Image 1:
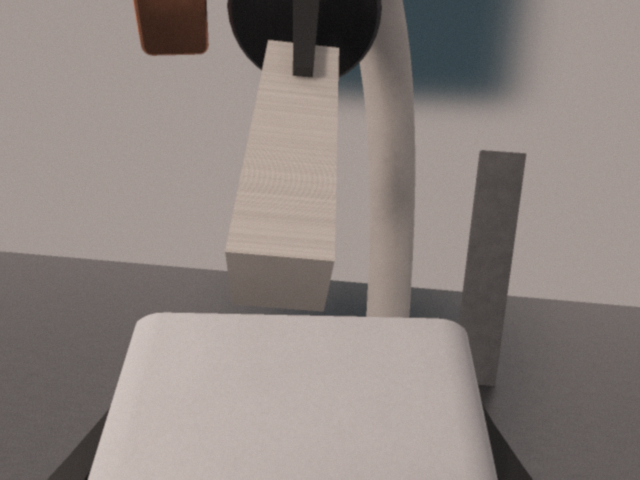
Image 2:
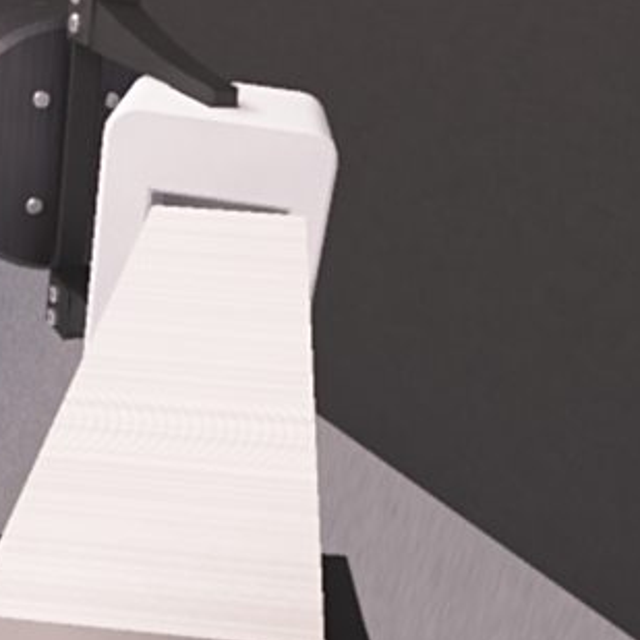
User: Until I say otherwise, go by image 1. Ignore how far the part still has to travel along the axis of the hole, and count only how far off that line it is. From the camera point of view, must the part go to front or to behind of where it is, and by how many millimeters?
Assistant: To front, 3.7 mm

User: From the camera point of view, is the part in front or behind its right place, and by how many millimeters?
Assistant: Behind, 3.7 mm

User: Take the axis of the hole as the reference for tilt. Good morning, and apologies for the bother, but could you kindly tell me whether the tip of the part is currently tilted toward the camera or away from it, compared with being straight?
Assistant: Away

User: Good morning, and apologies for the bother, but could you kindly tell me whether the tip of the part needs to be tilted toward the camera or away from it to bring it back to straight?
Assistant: Toward

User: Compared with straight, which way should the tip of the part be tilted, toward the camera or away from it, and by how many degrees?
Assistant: Toward the camera, 2°

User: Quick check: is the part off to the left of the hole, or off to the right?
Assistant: It's off to the left.

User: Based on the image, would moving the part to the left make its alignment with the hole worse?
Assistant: Yes

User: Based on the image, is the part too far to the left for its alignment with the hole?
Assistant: Yes
